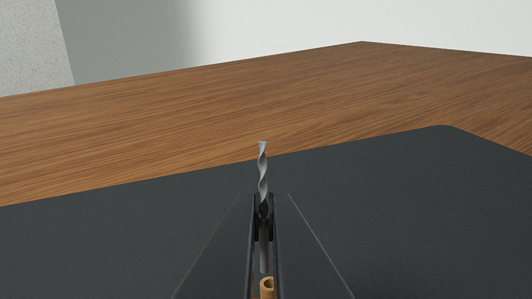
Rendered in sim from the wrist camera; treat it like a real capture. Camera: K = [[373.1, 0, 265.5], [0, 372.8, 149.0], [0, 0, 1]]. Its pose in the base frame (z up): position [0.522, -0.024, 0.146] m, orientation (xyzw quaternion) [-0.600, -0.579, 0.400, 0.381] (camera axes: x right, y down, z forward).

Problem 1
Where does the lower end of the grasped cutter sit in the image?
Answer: [264, 271]

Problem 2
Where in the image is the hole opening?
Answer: [269, 283]

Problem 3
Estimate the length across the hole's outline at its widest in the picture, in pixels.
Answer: 12

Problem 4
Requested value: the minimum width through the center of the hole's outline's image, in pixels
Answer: 9

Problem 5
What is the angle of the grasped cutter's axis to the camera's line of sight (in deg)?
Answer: 52

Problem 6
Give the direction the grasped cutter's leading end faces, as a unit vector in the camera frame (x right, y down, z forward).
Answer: [0.02, 0.94, 0.34]

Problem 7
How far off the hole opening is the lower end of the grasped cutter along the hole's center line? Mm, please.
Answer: 6.6 mm

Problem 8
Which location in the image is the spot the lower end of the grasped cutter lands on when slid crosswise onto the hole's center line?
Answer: [269, 271]

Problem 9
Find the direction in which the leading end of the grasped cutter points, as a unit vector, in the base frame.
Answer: [0.05, -0.02, -1.00]

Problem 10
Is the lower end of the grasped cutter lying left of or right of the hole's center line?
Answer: Left

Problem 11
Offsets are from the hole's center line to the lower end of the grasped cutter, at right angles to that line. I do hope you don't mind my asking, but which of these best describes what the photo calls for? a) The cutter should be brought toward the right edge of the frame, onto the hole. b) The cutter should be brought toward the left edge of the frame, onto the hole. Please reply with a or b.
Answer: a

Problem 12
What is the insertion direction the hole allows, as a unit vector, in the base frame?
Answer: [0.00, 0.00, -1.00]

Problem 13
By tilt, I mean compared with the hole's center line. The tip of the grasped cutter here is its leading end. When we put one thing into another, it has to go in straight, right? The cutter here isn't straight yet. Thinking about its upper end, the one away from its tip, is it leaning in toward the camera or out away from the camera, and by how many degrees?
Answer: Out away from the camera, 3 degrees.

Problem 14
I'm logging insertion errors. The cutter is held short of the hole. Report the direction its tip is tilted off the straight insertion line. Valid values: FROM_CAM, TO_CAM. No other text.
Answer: TO_CAM

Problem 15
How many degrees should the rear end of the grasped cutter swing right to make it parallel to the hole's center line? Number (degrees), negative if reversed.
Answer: -1

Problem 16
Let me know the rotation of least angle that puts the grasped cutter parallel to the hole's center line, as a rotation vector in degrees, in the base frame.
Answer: [1, 3, 0]

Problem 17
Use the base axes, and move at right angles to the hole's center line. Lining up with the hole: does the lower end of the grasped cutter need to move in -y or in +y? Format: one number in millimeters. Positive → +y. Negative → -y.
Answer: 1.9

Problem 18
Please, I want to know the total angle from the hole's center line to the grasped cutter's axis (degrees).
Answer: 3
